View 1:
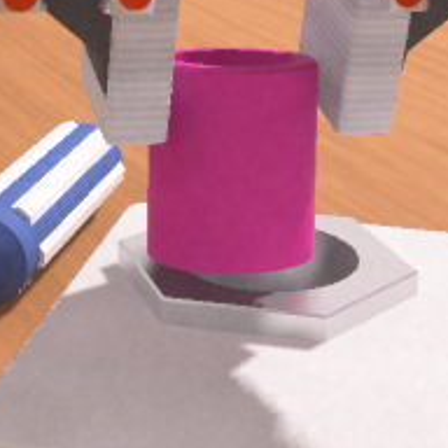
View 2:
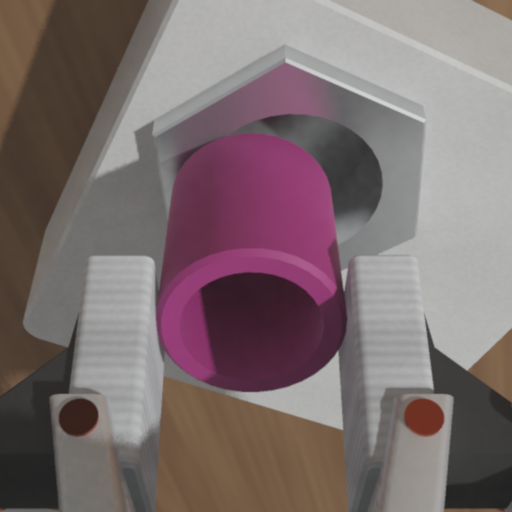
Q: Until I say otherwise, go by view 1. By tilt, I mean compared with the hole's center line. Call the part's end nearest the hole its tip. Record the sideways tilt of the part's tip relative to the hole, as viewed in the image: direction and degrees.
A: Right, 2°
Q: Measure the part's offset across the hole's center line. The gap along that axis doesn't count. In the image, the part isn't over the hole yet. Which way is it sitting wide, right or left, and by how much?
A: Left, 6 mm
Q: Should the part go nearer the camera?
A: No
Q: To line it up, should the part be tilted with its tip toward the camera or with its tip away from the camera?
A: Tilt it 6° with its tip away from the camera.
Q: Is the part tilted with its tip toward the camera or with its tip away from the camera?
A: It's tilted 6° with its tip toward the camera.
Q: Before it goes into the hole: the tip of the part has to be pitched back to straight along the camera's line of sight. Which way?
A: Away from the lens
